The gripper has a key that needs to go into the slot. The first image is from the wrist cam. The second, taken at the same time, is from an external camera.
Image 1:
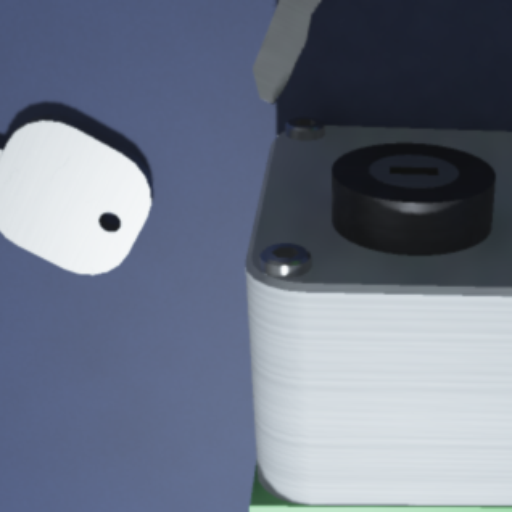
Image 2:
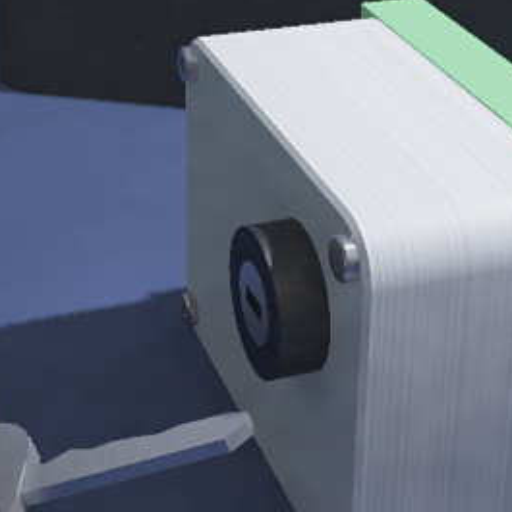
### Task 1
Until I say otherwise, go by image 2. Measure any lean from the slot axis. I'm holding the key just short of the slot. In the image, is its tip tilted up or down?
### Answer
Up
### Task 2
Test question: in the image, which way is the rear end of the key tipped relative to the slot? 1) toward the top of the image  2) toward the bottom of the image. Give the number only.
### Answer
2
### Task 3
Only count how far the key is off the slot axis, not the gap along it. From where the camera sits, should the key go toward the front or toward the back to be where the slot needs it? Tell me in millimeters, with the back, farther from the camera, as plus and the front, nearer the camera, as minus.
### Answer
+13.5 mm
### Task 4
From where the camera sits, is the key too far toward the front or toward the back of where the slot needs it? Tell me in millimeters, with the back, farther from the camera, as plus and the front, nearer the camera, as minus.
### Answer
-13.5 mm
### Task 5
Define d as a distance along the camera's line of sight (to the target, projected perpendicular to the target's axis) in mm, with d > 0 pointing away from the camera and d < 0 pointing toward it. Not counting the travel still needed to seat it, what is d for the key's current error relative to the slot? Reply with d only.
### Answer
-13.5
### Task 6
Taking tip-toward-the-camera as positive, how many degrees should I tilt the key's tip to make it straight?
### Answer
-32 degrees
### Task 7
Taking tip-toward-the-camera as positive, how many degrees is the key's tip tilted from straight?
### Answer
32 degrees
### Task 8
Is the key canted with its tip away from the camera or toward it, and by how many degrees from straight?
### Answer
Tip toward the camera, 32°
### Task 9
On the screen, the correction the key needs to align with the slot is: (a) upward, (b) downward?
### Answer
(a) upward
